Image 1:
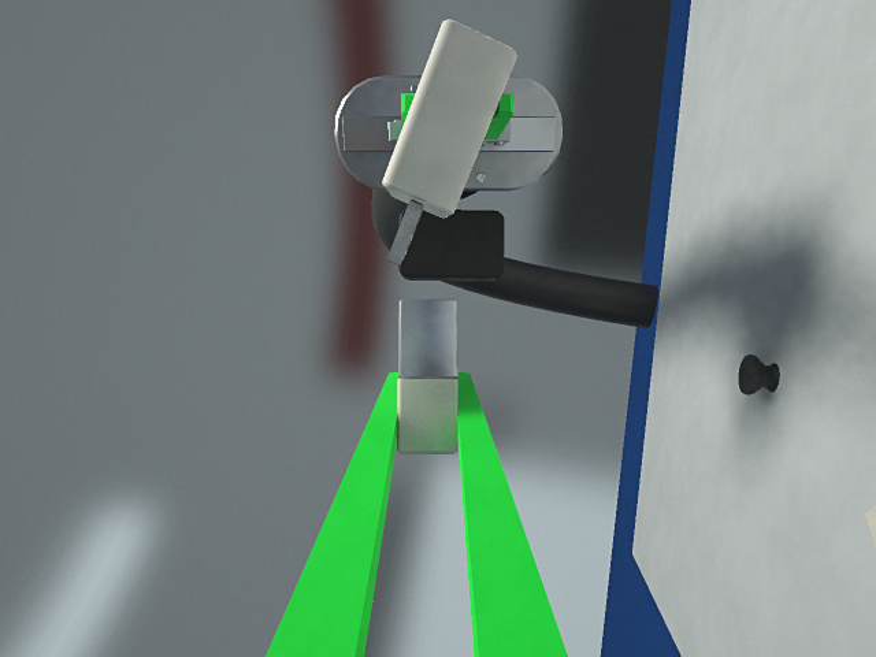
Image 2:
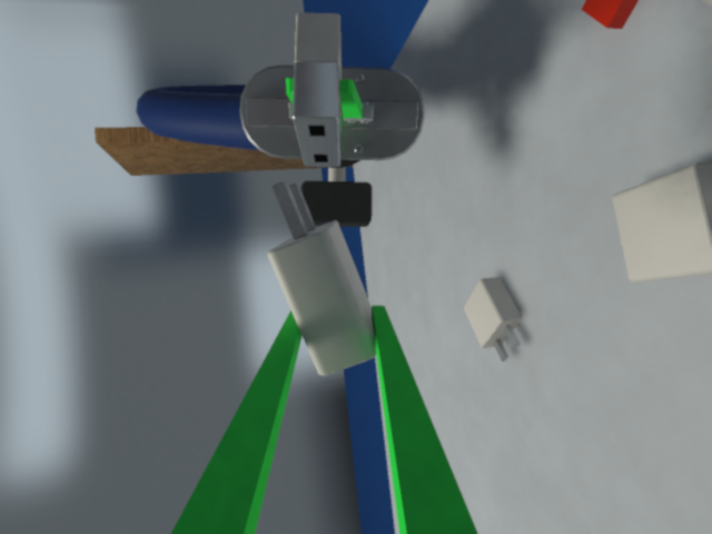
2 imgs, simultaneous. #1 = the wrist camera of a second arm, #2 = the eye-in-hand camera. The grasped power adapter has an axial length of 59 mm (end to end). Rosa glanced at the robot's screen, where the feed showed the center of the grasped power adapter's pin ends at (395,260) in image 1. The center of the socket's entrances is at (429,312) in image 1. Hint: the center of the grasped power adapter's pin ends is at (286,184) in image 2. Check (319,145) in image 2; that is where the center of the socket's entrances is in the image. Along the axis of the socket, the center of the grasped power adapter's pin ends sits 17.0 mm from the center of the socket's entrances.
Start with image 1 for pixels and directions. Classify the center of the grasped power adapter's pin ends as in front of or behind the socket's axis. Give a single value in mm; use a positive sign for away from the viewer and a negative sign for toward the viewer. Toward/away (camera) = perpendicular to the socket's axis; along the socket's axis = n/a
7
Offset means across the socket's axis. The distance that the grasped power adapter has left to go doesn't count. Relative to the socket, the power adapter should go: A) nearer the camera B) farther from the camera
A
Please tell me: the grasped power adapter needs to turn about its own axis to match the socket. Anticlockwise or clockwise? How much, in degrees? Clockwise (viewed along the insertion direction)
clockwise, 6 degrees
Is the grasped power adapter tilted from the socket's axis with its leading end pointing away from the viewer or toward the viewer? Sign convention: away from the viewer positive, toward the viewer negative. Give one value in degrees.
19
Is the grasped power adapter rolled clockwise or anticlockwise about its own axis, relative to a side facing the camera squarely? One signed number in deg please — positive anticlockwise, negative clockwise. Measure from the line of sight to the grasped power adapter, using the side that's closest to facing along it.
-1
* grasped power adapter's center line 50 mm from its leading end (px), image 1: (459,97)
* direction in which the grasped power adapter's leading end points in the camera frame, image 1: [-0.38, 0.91, 0.16]
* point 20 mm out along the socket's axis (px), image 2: (317,199)
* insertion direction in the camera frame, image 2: [0.01, -0.99, 0.15]
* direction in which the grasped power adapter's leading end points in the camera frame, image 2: [-0.36, -0.92, -0.16]
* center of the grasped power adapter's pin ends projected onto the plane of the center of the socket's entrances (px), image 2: (287,136)
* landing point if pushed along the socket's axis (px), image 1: (394,316)
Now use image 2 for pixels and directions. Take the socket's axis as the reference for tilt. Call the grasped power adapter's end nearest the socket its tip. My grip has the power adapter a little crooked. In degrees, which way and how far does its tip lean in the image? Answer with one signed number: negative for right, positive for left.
24°
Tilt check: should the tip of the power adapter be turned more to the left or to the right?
right
